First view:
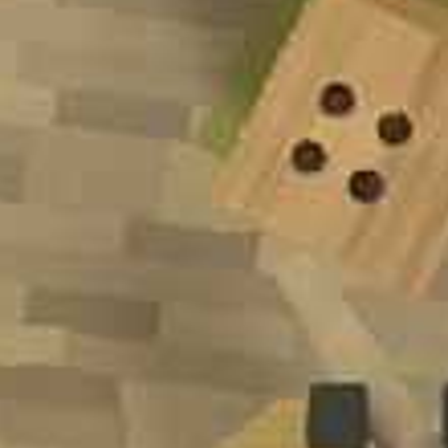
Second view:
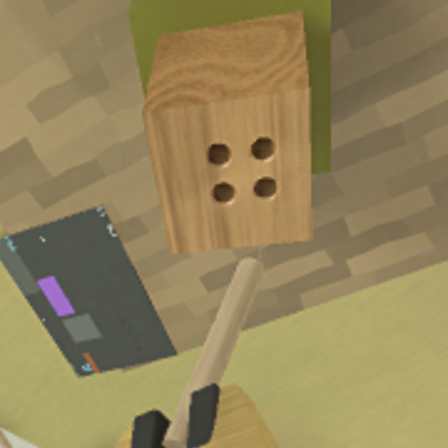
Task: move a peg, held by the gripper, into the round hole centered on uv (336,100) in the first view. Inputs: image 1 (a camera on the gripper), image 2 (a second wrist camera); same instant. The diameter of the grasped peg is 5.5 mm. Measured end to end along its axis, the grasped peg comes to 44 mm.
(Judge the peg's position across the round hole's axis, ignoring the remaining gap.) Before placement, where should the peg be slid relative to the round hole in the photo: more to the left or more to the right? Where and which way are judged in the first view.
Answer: It should be slid more to the right.

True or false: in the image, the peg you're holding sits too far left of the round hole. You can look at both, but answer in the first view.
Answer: True

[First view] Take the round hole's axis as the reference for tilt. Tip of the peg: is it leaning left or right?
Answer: Left.

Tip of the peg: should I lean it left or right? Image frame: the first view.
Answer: Right.

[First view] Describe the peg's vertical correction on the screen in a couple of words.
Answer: Move it up

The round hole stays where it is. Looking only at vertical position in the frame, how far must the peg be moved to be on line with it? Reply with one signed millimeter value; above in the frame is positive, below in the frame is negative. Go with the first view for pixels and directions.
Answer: +10.9 mm

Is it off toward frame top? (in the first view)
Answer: No
